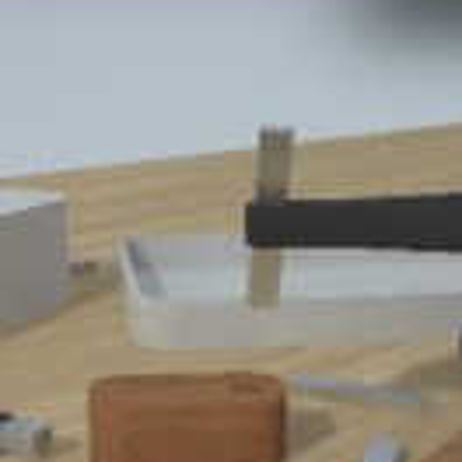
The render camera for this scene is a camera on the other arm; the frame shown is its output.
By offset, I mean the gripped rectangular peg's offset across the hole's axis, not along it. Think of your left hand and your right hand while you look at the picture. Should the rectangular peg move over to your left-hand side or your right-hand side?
It should move over to the left-hand side.
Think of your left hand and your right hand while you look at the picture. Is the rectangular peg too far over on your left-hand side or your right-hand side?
It's too far over on the right-hand side.
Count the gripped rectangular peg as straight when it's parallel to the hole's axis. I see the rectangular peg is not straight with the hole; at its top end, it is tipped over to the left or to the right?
It is tipped to the right.
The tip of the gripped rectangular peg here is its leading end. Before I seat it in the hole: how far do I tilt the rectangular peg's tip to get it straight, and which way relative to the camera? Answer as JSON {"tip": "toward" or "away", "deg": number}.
{"tip": "toward", "deg": 8}
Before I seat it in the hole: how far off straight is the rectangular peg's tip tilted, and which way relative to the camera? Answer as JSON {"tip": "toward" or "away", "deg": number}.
{"tip": "away", "deg": 8}
